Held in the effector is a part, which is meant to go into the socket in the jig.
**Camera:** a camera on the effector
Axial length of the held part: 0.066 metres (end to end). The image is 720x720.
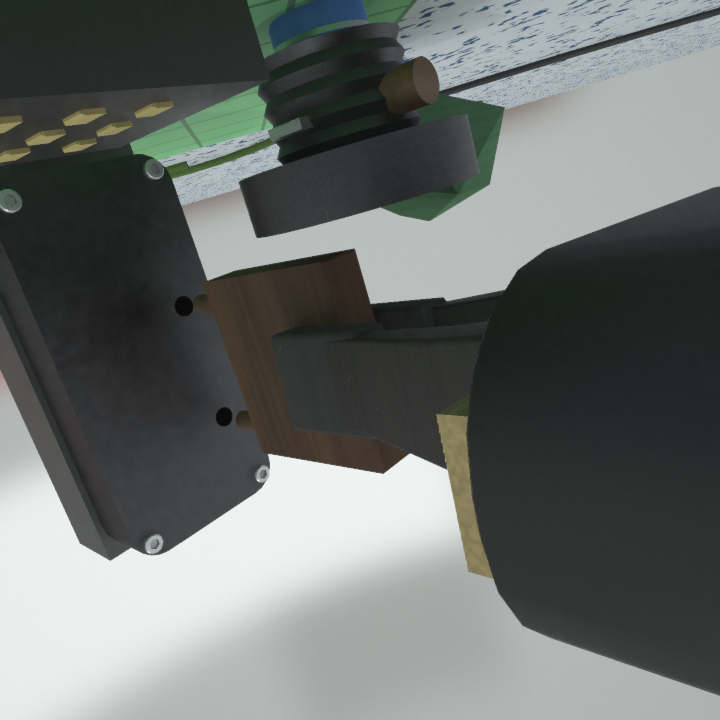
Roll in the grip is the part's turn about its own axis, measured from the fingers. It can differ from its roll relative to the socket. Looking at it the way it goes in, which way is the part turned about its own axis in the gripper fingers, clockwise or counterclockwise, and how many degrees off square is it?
5° counterclockwise
